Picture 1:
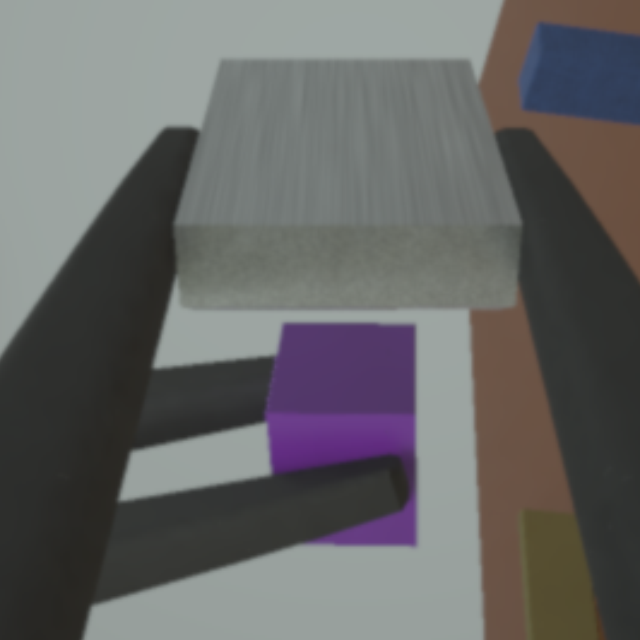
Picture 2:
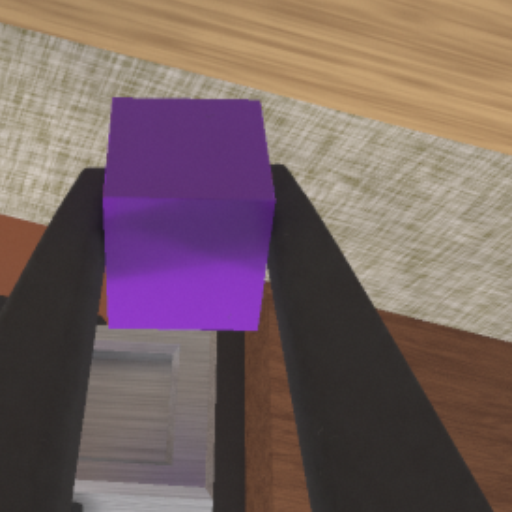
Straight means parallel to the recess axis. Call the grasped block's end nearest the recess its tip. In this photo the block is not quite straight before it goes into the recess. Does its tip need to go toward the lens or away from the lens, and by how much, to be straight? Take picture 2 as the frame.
Away from the lens, 2°

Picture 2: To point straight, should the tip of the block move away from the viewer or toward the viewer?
away

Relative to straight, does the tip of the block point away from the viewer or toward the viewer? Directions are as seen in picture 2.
toward

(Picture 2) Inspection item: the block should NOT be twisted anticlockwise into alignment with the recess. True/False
True

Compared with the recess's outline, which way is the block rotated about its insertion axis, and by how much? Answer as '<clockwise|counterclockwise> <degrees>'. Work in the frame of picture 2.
counterclockwise 4

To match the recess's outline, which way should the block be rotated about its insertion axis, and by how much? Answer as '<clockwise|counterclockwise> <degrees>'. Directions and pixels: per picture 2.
clockwise 4

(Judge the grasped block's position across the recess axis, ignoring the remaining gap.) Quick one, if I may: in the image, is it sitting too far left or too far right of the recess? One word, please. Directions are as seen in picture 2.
right

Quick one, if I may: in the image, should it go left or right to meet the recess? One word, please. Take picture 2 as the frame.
left

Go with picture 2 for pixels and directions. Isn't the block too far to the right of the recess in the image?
Yes

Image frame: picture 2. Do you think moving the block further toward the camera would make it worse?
Yes
